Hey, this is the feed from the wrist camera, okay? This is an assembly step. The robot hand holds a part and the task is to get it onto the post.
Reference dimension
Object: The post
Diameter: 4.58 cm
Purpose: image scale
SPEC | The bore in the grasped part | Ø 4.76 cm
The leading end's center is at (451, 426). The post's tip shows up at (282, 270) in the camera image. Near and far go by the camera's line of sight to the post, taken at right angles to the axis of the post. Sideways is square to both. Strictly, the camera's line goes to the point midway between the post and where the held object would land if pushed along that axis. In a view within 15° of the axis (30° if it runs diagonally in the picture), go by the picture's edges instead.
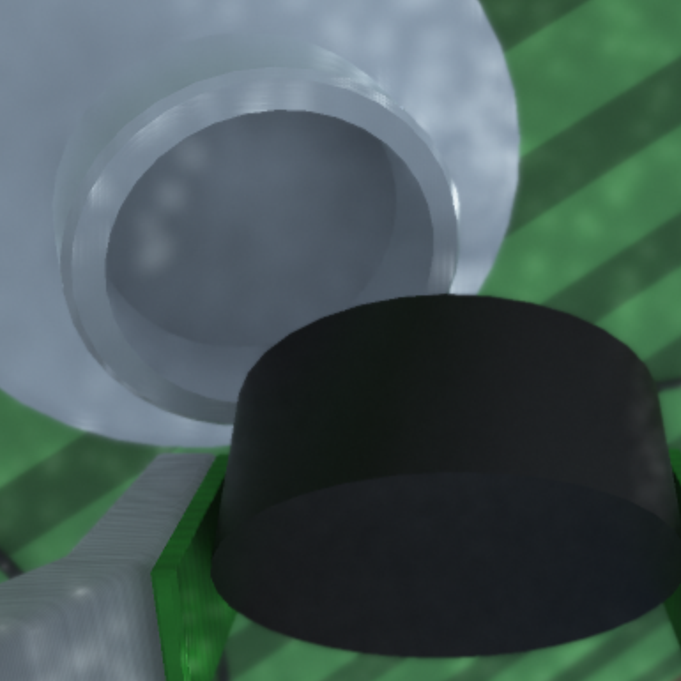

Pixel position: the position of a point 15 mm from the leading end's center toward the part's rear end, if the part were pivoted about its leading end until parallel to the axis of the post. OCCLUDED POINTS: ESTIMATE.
(504, 506)
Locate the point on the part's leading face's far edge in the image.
(512, 512)
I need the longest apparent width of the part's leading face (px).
421 px
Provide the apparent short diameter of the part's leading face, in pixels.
225 px
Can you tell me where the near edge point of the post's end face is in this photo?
(175, 106)
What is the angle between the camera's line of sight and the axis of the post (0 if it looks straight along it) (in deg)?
31°
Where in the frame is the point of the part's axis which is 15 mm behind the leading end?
(452, 538)
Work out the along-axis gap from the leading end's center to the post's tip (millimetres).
12.4 mm
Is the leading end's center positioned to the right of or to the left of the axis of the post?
Right
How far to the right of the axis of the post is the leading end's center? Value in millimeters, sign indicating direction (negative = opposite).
+7.4
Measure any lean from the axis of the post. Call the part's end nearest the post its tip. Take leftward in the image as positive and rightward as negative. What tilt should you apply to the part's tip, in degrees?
27°
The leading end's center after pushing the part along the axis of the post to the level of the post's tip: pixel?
(415, 372)
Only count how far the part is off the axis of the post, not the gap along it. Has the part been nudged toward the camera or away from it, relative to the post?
Away from it
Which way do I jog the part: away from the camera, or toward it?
toward
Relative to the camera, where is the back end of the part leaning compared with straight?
Away from the camera
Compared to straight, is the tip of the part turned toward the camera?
Yes
